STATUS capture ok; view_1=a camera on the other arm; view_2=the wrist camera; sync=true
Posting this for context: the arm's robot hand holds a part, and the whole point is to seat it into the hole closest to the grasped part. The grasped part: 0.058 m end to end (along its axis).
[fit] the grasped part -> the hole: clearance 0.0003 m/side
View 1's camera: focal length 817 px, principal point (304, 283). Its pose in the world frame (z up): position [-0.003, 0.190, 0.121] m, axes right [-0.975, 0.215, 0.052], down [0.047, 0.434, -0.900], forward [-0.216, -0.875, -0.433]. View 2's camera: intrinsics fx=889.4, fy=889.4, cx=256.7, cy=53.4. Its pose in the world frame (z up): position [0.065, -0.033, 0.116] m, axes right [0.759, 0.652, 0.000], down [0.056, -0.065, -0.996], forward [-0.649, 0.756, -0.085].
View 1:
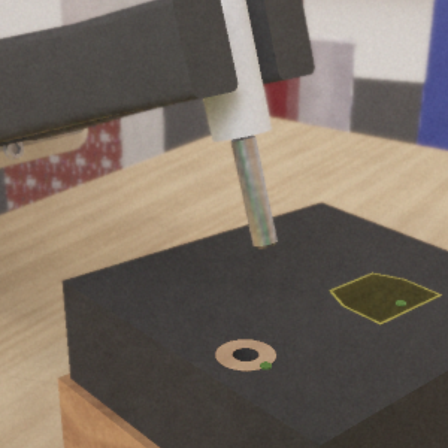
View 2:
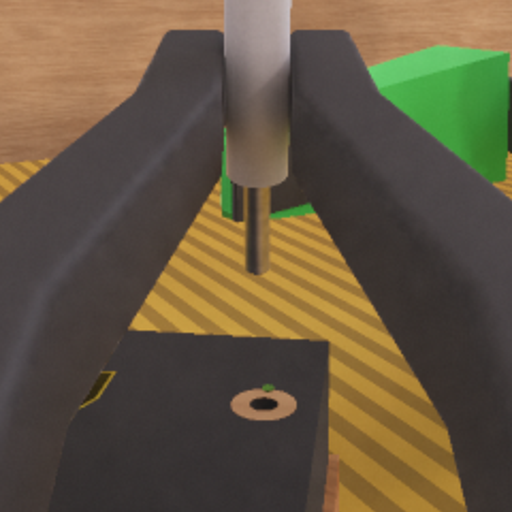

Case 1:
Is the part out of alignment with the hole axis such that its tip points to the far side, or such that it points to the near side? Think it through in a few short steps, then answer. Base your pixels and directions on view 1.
If it were straight, the part would be seen about 67° from end-on
It's seen about 78° from end-on
Its upper end leans 78 - 67 = 11° to the far side, so its tip points to the near side
So: near side
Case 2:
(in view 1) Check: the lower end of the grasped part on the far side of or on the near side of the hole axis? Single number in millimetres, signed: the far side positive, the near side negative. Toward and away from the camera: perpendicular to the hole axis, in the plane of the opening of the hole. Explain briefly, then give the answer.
View 1: tip at (266, 246), hole at (245, 354)
View 2: tip at (257, 270), hole at (263, 404)
Let g be the gap along the axis, d the offset away from view 1's camera, and s the offset to the right in view 1
s ≈ 2.8 mm
In view 1 it looks 17.4 mm out along the axis: 0.86 g + 0.51 d - 0.01 s = 17.4
In view 2 it looks 19.9 mm out along the axis: 0.9 g - 0.28 d + 0.34 s = 19.9
Solving: g = 20.8 mm, d = -0.9 mm
So: -0.9
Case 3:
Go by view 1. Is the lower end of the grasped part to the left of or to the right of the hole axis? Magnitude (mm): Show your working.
Tip at (266, 246), hole at (245, 354)
Gap along the axis ≈ 20.8 mm
Pushed straight in, it lands at (262, 358)
Its miss has a component of 16.4 px right
Scale that way ≈ 5.82 px/mm
Offset = 16.4 / 5.82 = 2.8 mm
So: right, 2.8 mm
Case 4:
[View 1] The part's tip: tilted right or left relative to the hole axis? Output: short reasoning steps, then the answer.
Tip at (266, 246)
20 mm back along its center line: (239, 122)
If it were straight, that would be at (270, 124)
The difference has a component of 30.9 px left
At about 6.58 px/mm, that's 30.9 / 6.58 = 4.7 mm
Its upper end leans asin(4.7 / 20) = 14° that way, so its tip points right
So: right
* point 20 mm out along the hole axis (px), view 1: (248, 248)
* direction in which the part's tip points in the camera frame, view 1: [0.19, 0.95, 0.25]
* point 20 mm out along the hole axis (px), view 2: (263, 281)
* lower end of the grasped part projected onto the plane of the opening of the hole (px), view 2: (257, 396)
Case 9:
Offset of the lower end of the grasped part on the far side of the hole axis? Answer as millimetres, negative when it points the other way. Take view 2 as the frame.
2.8
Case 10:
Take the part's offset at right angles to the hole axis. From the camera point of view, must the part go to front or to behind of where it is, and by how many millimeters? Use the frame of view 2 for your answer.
To front, 2.8 mm
